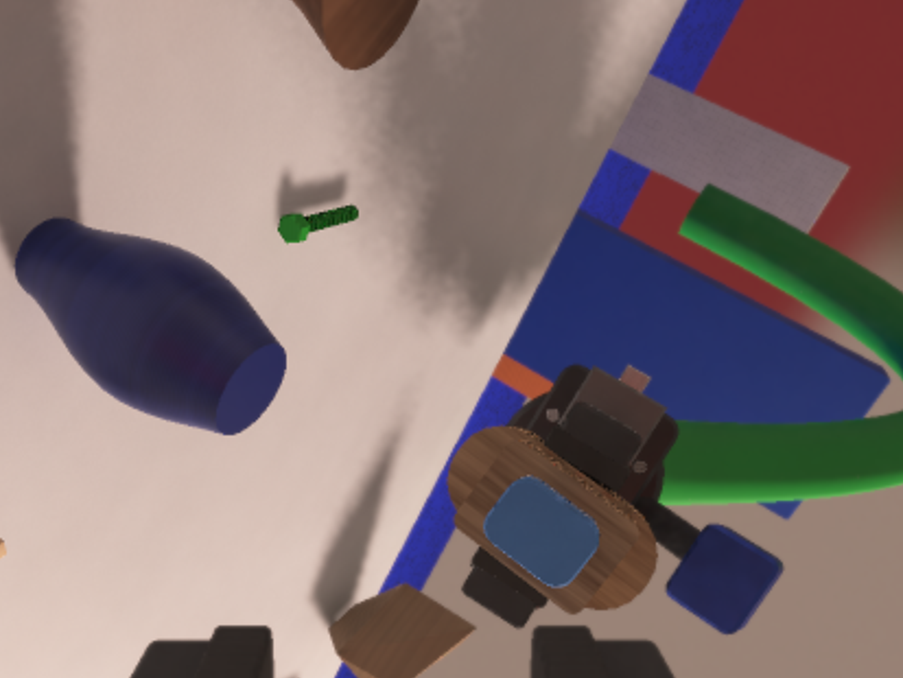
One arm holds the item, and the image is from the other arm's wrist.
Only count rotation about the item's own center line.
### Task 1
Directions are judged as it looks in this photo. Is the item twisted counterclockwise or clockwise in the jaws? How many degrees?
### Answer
5° clockwise

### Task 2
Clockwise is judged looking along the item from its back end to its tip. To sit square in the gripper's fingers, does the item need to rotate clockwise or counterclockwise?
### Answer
clockwise

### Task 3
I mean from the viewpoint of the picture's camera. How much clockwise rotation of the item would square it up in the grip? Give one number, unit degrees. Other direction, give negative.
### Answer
-5

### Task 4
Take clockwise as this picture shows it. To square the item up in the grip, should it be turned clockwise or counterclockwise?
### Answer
counterclockwise
